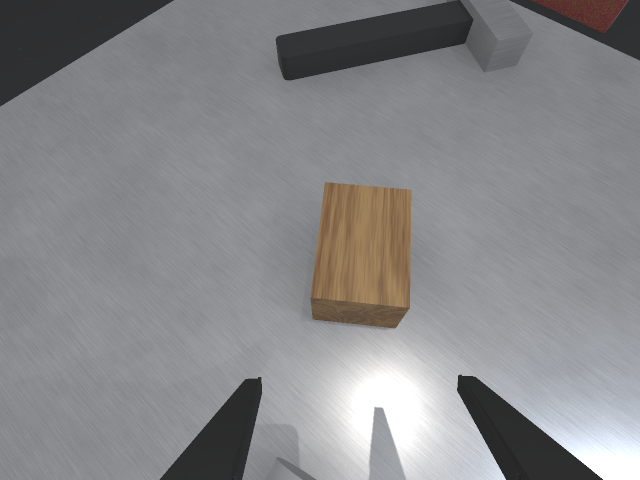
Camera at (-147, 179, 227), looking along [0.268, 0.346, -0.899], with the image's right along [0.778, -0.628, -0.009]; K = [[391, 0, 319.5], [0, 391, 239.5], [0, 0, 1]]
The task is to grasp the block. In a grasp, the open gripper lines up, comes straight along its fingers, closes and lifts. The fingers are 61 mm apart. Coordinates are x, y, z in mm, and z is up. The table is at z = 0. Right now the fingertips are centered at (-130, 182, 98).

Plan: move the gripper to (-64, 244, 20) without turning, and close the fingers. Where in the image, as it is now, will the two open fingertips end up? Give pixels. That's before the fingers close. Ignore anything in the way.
(310, 237) and (414, 235)

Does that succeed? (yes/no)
yes

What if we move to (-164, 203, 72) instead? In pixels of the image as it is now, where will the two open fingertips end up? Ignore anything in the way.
(163, 405) and (328, 403)

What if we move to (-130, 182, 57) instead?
(276, 395) and (426, 393)

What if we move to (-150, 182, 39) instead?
(243, 429) and (383, 428)
